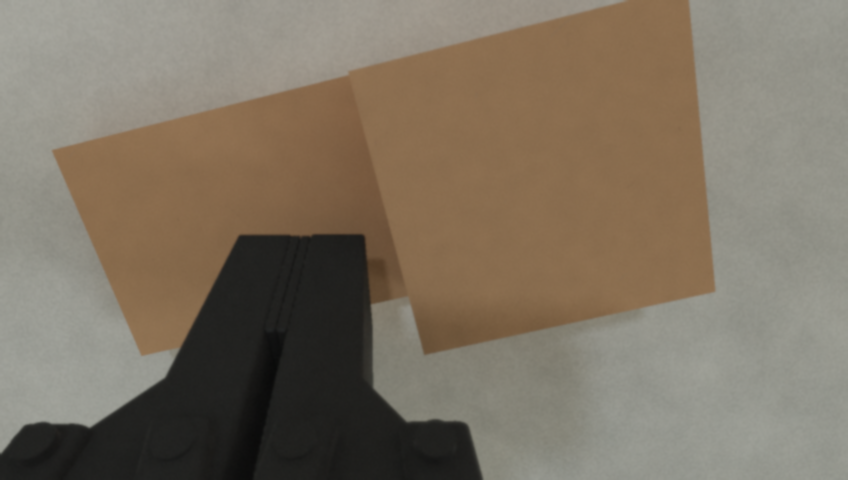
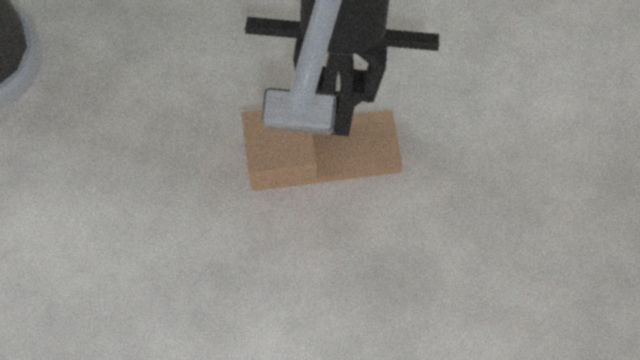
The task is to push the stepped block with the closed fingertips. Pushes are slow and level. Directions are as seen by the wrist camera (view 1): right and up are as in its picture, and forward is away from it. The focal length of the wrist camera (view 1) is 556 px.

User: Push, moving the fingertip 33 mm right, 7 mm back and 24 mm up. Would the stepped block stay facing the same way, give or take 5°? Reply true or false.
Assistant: true

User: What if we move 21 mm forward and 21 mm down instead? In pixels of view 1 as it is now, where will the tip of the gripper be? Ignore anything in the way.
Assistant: (330, 374)

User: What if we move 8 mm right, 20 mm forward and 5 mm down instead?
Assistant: (368, 301)

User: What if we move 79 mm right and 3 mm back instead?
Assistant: (758, 287)
